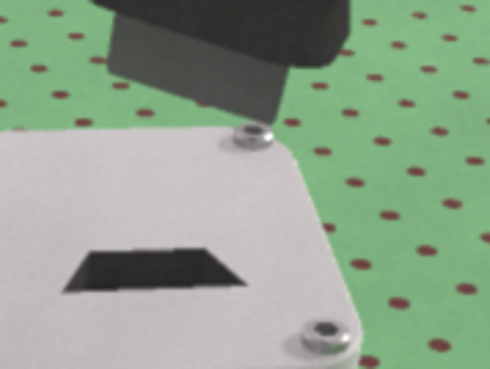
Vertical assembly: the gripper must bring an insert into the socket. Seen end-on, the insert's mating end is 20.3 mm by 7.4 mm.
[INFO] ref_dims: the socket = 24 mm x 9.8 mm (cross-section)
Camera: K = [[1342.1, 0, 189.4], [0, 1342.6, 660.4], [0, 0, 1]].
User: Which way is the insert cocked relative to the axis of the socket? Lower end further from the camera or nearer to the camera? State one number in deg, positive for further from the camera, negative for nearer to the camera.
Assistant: -1
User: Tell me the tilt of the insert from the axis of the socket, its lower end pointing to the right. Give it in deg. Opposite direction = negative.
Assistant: -9
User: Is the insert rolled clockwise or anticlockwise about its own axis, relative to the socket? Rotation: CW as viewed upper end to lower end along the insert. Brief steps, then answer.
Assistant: Across its lower end, its midline runs from [121, 65] to [274, 114]
Matched to the socket, that would run from [118, 77] to [274, 101]
So it's rolled about 23° clockwise
Final answer: clockwise
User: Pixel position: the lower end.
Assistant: [197, 89]
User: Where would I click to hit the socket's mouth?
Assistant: [151, 269]
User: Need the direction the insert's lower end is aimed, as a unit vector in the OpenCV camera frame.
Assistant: [-0.20, 0.69, 0.69]
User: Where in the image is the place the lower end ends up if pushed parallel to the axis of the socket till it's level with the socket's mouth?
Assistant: [189, 273]
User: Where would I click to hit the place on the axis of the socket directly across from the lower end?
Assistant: [155, 85]
